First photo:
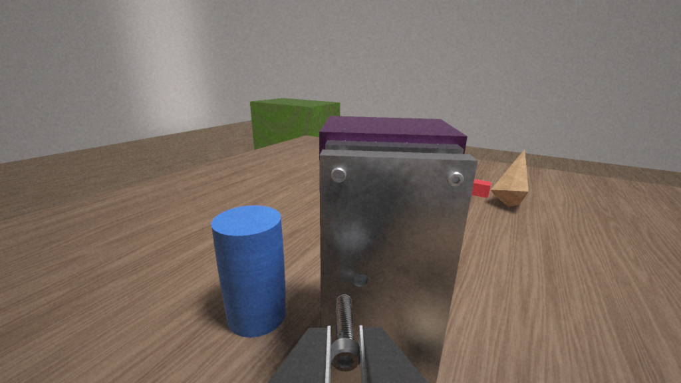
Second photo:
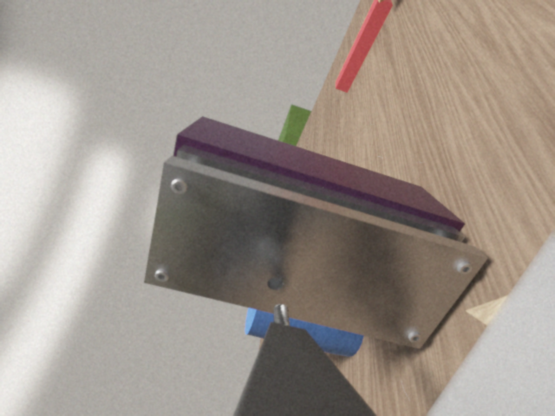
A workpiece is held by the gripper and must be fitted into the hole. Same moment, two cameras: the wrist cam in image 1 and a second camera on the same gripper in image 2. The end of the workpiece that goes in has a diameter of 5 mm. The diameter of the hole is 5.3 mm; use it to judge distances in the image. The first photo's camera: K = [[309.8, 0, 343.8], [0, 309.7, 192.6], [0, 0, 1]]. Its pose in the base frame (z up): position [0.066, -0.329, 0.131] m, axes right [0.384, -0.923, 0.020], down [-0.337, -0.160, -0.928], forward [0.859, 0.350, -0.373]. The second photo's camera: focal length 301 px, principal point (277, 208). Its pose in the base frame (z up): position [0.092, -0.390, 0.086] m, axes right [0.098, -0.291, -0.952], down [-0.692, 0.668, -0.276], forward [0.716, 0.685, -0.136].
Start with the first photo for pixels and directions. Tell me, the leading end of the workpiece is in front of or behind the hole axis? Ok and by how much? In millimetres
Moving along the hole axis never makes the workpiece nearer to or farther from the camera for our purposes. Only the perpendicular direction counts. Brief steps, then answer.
The first photo: tip at (344, 300), hole at (359, 280)
The second photo: tip at (281, 309), hole at (275, 283)
Let g be the gap along the axis, d the offset away from the first photo's camera, and s the offset to the right in the first photo
s ≈ -4.9 mm
In the first photo it looks 6.4 mm out along the axis: 0.61 g + 0.79 d + 0.03 s = 6.4
In the second photo it looks 2.0 mm across the axis (right is positive): 0.95 d + 0.31 s = 2.0
Solving: g = 5.9 mm, d = 3.7 mm
Answer: Behind, 3.7 mm
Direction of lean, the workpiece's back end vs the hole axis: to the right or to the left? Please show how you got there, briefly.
Tip at (344, 300)
20 mm back along its center line: (345, 352)
If it were straight, that would be at (339, 353)
The difference has a component of 5.7 px to the right
At about 3.83 px/mm, that's 5.7 / 3.83 = 1.5 mm
Its back end leans asin(1.5 / 20) = 4° that way, so its tip points to the left
Answer: Right
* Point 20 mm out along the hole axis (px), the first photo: (359, 326)
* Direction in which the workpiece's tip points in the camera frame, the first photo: [-0.02, -0.36, 0.93]
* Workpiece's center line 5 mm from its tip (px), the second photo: (281, 320)
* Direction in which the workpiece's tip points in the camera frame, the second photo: [-0.02, -0.36, 0.93]
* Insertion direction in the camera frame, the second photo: [0.00, -0.43, 0.90]
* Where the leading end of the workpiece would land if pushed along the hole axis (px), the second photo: (280, 297)
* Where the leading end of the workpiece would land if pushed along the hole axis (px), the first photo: (345, 288)
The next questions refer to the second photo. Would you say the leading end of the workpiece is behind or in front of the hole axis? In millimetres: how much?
Behind, 5.8 mm
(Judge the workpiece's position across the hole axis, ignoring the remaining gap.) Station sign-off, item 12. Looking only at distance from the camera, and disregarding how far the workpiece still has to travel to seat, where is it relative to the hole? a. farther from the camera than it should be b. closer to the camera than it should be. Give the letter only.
a
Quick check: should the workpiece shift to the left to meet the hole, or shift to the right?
It should shift to the left.
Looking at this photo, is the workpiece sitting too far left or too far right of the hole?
It's sitting too far right.
